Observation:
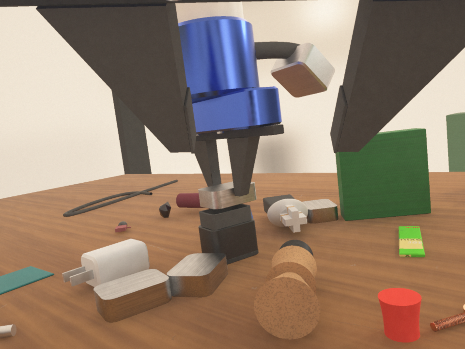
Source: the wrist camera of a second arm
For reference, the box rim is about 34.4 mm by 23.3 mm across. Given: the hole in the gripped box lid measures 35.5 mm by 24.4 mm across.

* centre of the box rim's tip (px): (224, 208)
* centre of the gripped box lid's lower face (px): (228, 202)
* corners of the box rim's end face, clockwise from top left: (197, 211), (235, 202), (252, 205), (212, 215)
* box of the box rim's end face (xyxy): [197, 202, 252, 215]
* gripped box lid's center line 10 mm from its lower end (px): (227, 190)
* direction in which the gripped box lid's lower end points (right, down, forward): [0.12, 0.99, 0.12]
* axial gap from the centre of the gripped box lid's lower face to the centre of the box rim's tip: 1.7 mm
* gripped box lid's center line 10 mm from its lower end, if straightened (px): (227, 190)
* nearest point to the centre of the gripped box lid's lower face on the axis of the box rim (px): (224, 206)
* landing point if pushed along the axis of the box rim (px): (228, 204)
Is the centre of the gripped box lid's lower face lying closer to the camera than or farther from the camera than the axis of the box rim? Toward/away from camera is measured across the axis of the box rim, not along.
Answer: farther
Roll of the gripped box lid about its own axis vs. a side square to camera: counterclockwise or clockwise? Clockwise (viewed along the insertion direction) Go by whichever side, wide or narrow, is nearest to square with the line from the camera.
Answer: counterclockwise
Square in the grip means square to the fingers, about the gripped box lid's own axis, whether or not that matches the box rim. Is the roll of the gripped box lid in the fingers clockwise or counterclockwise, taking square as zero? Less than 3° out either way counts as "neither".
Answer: neither
